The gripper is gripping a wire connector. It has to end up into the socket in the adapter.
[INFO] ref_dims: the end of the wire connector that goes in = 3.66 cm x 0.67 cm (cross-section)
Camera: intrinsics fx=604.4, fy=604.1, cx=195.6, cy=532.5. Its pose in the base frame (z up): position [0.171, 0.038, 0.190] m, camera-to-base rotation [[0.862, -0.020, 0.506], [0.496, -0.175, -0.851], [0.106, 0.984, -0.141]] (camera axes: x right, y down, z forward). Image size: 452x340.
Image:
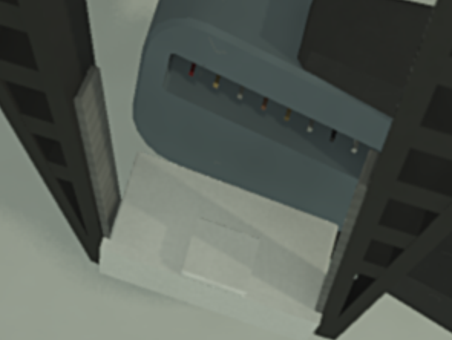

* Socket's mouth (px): [273, 121]
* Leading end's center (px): [236, 200]
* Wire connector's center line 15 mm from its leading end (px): [214, 275]
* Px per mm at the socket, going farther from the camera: 5.2
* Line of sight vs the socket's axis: 46°
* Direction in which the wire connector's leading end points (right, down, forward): [0.26, -0.95, 0.16]
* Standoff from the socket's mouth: 9 mm
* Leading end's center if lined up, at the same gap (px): [260, 165]
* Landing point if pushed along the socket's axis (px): [247, 159]
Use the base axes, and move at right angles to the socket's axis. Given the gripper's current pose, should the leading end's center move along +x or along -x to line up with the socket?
-x
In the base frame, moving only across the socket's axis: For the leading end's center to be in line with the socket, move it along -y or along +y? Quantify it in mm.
+y, 9 mm
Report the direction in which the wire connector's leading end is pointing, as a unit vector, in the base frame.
[0.32, 0.15, -0.93]
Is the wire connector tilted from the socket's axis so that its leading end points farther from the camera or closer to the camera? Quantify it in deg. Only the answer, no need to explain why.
0°
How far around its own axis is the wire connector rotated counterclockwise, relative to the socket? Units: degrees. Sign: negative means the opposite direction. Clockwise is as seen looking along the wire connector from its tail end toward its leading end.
4
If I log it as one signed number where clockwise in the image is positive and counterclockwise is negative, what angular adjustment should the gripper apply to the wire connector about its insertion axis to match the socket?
4°
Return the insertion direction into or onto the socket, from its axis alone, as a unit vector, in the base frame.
[0.32, 0.15, -0.93]
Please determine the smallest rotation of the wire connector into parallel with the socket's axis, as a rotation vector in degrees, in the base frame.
[0, 0, 0]
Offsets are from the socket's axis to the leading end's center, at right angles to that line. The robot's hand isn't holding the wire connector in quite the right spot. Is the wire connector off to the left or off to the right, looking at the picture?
It's off to the left.
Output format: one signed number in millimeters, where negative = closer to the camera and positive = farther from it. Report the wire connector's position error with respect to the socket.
9
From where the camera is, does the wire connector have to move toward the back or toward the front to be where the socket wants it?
front
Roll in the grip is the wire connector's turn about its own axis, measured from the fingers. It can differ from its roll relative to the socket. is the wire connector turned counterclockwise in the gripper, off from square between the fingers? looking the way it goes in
no
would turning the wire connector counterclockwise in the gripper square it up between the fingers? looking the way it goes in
yes
